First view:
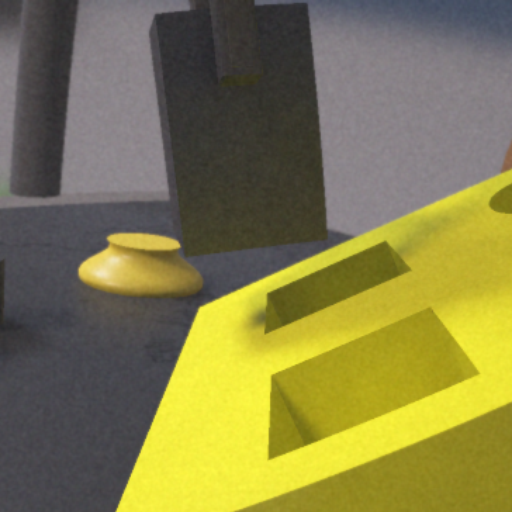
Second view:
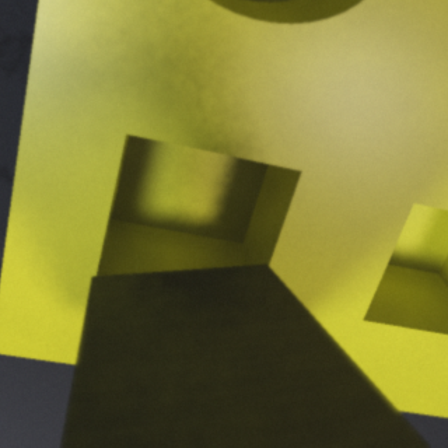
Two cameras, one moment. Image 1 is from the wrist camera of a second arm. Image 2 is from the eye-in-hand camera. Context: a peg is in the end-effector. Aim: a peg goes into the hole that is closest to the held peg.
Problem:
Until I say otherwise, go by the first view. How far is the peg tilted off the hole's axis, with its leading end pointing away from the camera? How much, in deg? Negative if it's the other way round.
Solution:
4
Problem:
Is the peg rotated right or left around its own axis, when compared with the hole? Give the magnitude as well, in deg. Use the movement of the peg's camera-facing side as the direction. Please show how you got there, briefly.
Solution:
Across its leading end, its midline runs from (178, 242) to (308, 226)
Matched to the hole, that would run from (179, 239) to (310, 229)
So it's rolled about 13° right
So: Right, 13°
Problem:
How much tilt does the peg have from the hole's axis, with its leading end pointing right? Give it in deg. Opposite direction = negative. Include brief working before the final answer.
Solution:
Leading end at (244, 234)
30 mm back along its center line: (231, 110)
If it were straight, that would be at (188, 123)
The difference has a component of 44.7 px right
At about 4.23 px/mm, that's 44.7 / 4.23 = 10.6 mm
Its back end leans asin(10.6 / 30) = 21° that way, so its leading end points left
So: -21
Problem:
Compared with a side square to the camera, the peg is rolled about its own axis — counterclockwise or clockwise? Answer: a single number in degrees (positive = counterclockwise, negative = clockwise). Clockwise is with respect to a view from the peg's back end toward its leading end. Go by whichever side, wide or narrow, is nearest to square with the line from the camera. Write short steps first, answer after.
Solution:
Across its leading end, its midline runs from (178, 242) to (308, 226)
Square to the camera, that would run from (178, 240) to (310, 228)
So it's rolled about 9° counterclockwise
So: 9
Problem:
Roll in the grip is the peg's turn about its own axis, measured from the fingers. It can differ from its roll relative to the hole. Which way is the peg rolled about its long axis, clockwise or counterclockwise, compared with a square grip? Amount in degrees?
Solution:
0°
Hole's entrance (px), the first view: (331, 282)
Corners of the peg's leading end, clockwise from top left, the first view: (173, 230), (291, 215), (327, 239), (185, 257)
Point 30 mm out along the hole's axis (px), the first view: (279, 172)
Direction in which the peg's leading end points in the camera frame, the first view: [0.12, 0.92, 0.38]
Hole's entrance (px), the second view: (195, 228)
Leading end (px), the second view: (183, 357)
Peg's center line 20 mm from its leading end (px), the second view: (198, 424)
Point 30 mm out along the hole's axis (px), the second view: (197, 337)
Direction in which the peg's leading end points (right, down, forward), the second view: [-0.19, -0.02, 0.98]
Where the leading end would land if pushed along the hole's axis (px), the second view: (184, 283)
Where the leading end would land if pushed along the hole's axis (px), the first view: (279, 306)
